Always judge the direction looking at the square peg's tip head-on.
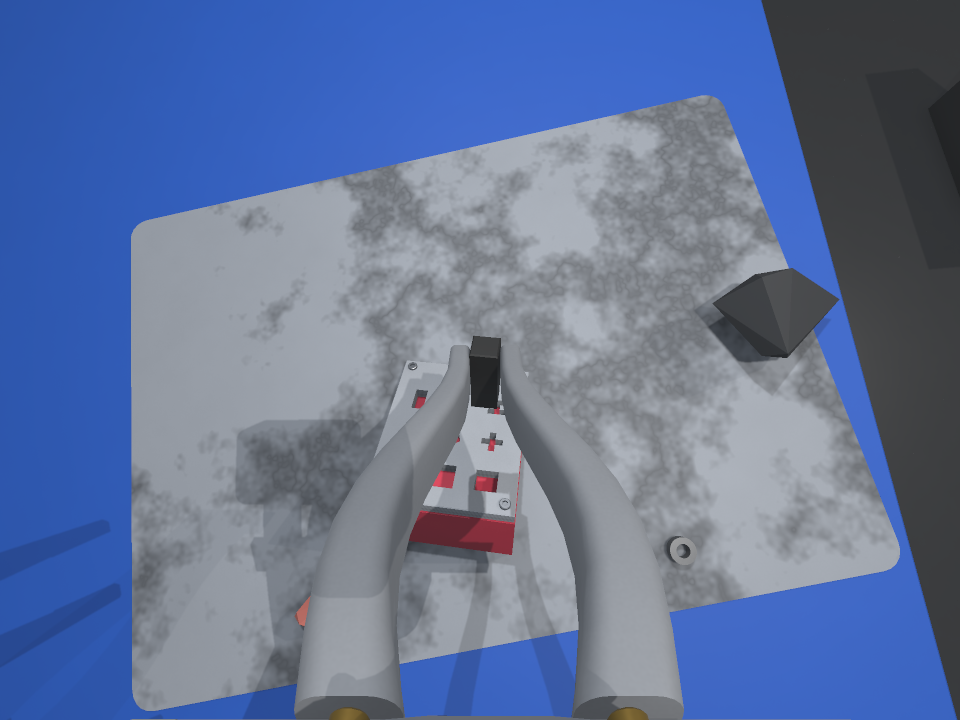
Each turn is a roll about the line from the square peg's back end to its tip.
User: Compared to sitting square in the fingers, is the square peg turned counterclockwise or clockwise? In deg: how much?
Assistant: counterclockwise, 8°
